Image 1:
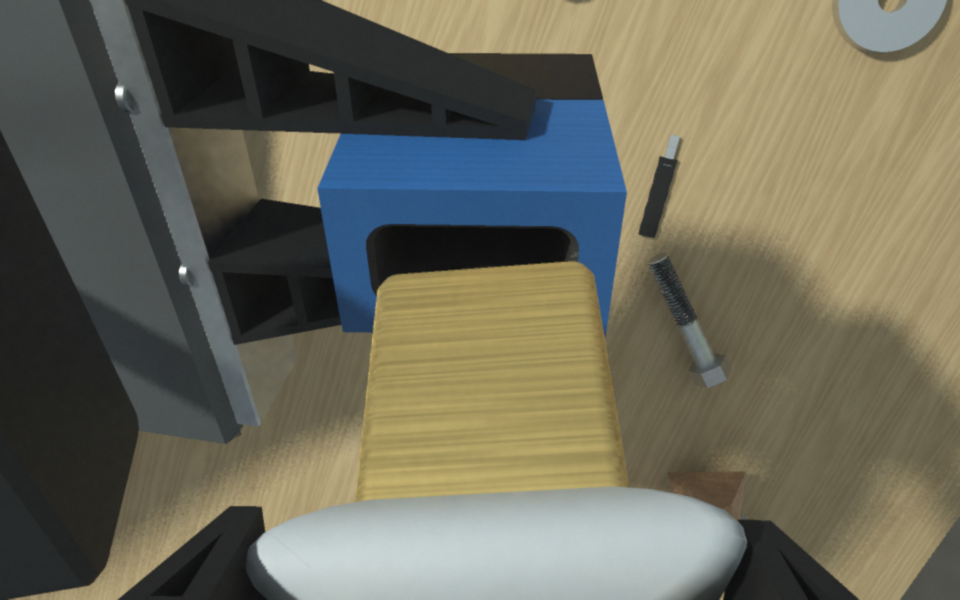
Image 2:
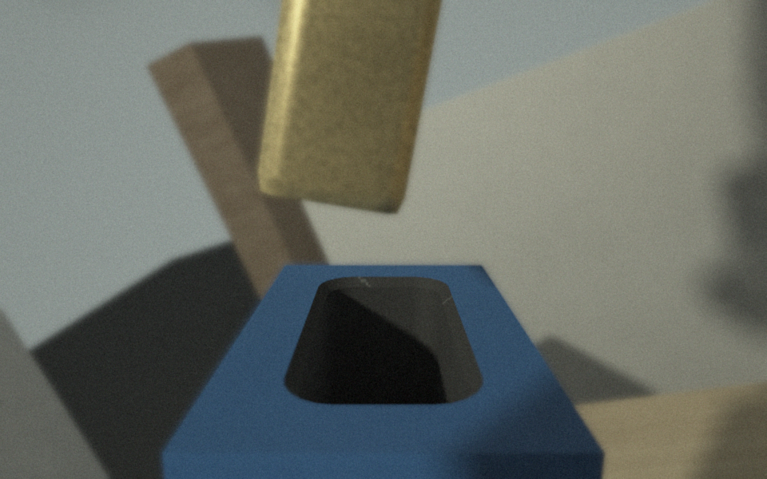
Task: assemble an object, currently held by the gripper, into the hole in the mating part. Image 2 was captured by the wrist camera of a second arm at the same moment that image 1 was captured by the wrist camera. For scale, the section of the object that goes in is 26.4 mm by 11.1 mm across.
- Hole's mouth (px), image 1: (472, 268)
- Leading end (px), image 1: (487, 296)
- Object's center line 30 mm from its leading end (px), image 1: (494, 529)
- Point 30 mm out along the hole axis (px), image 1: (460, 430)
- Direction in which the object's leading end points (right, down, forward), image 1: [-0.02, -0.76, 0.65]
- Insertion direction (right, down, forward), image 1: [0.03, -0.63, 0.77]
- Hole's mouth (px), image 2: (383, 322)
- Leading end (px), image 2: (330, 188)
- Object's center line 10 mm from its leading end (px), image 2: (348, 80)
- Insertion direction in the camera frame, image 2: [0.00, 0.97, 0.22]
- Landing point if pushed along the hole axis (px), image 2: (333, 313)
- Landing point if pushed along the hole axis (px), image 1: (489, 240)
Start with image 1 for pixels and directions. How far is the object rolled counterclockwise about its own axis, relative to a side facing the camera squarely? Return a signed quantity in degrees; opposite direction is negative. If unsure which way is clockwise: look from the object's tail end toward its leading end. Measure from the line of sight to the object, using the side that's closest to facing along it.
3.7
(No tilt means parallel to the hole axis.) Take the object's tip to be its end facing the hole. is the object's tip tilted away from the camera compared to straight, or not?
no
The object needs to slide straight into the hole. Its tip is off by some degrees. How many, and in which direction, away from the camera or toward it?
10.1 degrees, toward the camera.
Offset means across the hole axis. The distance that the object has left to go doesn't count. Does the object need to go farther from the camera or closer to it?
Farther from the camera, by 5.1 mm.
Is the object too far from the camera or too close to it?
Too close to the camera, by 5.1 mm.
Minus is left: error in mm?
2.2 mm
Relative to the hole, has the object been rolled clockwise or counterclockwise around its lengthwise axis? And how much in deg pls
Counterclockwise, 4.9 degrees
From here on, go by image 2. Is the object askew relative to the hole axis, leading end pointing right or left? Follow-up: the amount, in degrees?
Left, 10.3 degrees
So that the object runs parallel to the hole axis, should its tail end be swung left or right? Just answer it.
Left
